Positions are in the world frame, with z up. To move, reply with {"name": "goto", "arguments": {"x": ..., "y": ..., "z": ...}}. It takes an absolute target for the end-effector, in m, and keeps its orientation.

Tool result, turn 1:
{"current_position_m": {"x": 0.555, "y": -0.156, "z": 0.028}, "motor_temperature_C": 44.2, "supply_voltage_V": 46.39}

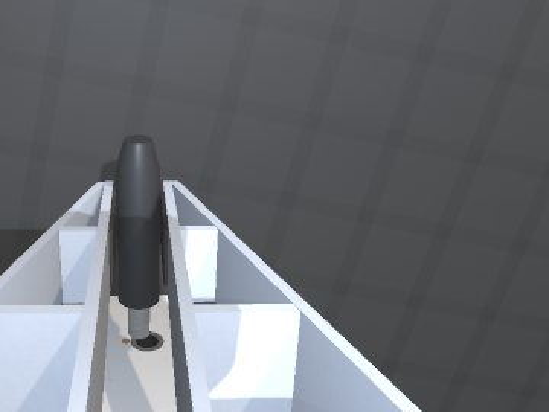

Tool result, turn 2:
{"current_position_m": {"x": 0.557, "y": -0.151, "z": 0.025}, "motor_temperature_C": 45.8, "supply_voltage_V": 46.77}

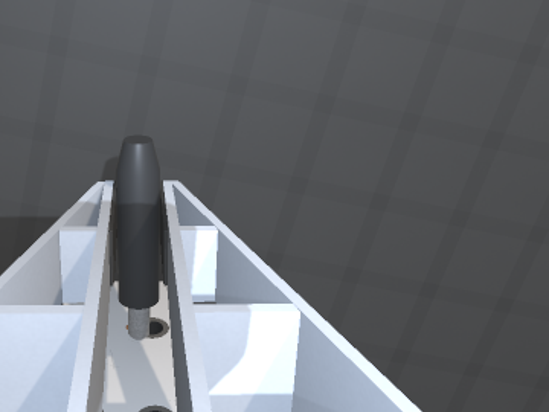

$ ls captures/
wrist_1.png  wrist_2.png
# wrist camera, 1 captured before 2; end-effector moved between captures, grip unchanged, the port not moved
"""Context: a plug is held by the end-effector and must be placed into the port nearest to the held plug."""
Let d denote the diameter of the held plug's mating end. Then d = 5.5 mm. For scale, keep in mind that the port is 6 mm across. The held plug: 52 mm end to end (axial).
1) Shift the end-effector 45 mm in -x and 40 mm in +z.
{"name": "goto", "arguments": {"x": 0.512, "y": -0.151, "z": 0.065}}
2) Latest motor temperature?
45.8 C
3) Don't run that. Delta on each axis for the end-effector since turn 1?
{"x": 0.002, "y": 0.005, "z": -0.003}
